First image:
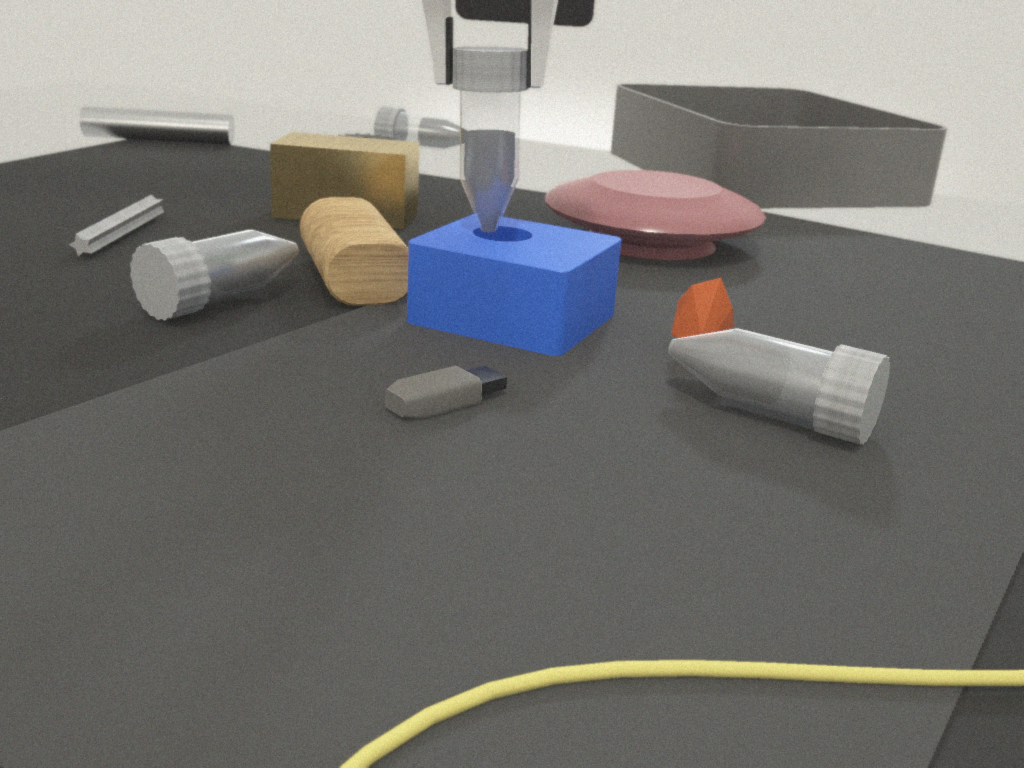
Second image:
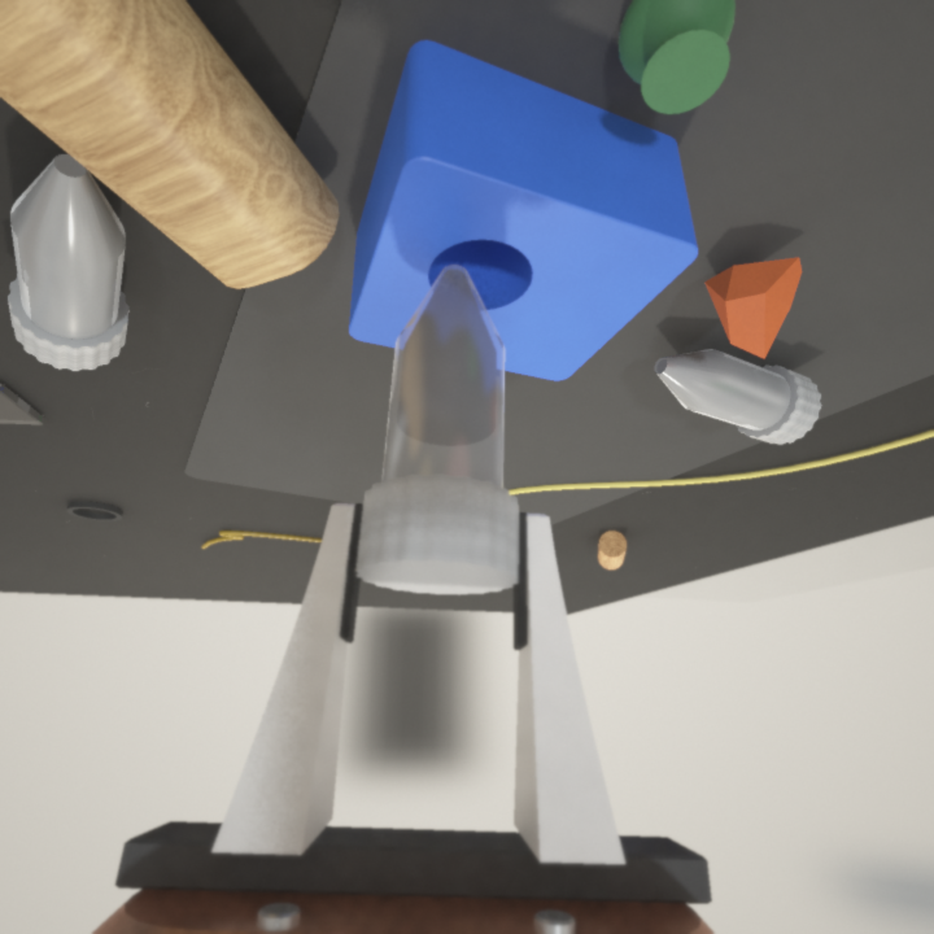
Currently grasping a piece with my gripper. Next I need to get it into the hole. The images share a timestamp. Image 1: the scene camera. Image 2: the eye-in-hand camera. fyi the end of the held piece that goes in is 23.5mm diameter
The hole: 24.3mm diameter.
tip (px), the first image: (488,230)
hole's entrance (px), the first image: (502,233)
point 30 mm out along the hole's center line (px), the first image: (507,158)
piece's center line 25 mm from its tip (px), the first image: (489,168)
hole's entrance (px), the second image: (480,278)
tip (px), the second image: (454,273)
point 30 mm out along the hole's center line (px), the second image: (482,391)
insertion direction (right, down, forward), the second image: [-0.01, -0.93, 0.37]
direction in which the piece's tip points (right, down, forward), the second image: [0.04, -0.92, 0.39]
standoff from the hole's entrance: 0.3 mm
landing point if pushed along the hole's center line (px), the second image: (454,272)
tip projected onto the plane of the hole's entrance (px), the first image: (488,231)
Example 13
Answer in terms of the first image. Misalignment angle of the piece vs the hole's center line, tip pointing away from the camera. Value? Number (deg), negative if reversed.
-1
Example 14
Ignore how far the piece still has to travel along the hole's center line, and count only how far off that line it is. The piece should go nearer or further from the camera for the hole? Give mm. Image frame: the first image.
Nearer, 2.2 mm.
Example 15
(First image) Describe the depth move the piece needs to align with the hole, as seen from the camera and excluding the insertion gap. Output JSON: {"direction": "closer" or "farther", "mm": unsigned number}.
{"direction": "closer", "mm": 2.2}
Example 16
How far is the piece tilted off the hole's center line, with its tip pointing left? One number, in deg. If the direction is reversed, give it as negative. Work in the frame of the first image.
-2
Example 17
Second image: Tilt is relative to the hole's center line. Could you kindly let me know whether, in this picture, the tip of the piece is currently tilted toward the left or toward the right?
The tip is tilted toward the right.
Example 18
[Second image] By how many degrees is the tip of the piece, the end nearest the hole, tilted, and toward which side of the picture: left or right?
2° to the right
